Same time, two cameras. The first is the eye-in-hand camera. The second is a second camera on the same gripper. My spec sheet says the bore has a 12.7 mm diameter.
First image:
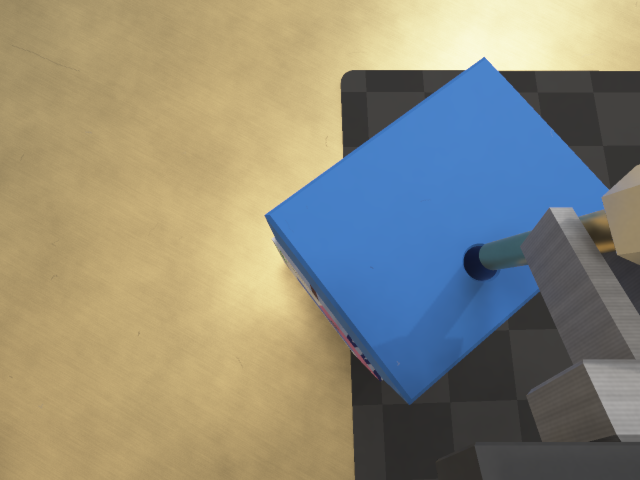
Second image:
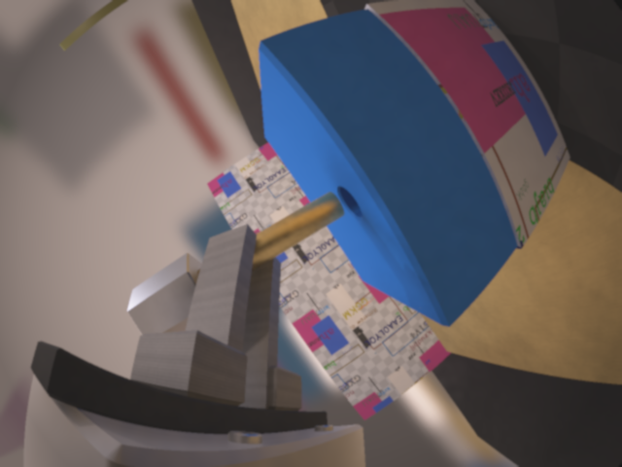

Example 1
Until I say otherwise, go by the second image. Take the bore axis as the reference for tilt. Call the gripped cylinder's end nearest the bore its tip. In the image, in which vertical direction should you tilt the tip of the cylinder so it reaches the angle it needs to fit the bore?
Up

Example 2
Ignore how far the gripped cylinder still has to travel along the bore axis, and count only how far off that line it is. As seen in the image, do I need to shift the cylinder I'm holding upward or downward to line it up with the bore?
downward

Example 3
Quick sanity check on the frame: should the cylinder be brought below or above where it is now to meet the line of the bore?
Below

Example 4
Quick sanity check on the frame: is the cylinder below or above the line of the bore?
Above

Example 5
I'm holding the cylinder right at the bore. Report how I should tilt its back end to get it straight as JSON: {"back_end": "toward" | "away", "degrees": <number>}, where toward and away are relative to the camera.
{"back_end": "away", "degrees": 3.7}

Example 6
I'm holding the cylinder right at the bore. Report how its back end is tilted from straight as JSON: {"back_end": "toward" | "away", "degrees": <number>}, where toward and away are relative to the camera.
{"back_end": "toward", "degrees": 3.7}

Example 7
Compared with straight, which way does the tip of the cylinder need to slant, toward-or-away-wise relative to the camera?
Toward the camera
